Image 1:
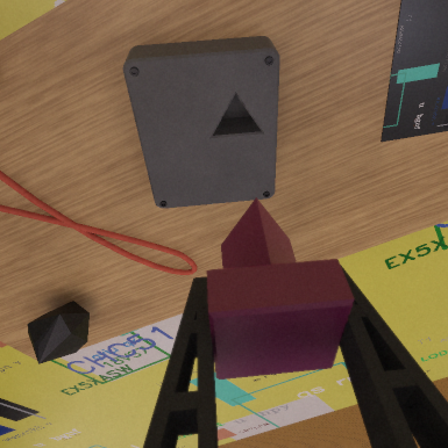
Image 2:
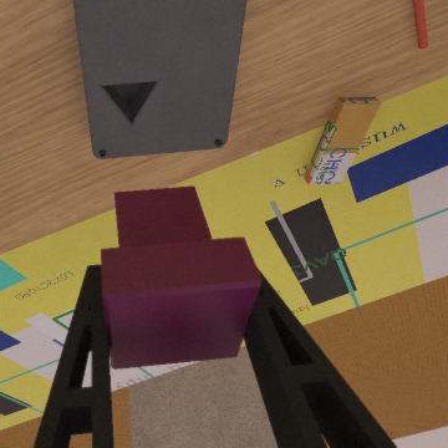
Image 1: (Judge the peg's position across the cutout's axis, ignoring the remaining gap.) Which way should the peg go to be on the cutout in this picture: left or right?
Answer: right
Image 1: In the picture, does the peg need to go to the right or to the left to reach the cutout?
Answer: It needs to go to the right.
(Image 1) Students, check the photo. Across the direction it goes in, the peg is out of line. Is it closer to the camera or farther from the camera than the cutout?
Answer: Farther
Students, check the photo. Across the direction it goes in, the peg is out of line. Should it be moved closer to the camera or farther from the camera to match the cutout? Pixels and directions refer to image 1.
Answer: Closer
